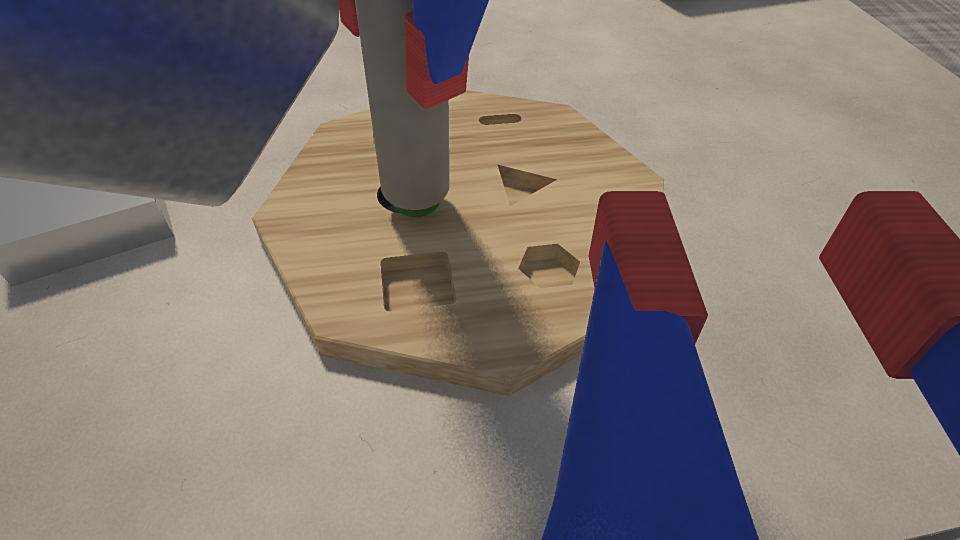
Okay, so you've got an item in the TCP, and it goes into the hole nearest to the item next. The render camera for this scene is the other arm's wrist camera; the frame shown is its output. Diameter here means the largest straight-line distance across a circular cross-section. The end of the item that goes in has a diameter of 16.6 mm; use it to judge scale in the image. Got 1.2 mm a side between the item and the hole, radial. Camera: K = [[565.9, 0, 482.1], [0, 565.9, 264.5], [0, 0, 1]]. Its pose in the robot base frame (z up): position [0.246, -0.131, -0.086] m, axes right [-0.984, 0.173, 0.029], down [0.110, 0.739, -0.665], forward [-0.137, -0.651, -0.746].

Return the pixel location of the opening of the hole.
(406,193)
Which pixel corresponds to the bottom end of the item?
(416,199)
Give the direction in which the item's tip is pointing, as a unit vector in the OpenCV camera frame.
[-0.04, 0.60, 0.80]
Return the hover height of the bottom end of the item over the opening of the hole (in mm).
2.3 mm
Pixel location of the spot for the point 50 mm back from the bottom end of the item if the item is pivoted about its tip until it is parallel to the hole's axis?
(405,61)
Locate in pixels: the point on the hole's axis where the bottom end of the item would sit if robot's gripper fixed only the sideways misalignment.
(405,188)
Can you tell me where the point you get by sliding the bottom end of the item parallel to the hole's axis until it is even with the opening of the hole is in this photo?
(416,204)
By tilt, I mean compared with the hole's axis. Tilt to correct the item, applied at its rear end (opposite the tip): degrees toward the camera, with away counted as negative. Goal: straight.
-4.9°
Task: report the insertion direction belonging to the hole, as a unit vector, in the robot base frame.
[0.00, 0.00, -1.00]
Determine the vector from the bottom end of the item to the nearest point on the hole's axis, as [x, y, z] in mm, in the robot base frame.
[3.1, -6.3, 0.0]
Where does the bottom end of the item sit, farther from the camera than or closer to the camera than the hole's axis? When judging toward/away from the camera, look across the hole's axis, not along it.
closer
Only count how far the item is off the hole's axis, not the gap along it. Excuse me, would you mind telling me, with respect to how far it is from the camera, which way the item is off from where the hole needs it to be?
Too near the camera
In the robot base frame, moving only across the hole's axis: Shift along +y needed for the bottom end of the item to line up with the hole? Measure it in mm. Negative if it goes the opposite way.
-6.3
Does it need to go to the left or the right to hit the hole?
left
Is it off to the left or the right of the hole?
right
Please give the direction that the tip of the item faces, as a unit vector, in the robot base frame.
[0.00, -0.09, -1.00]
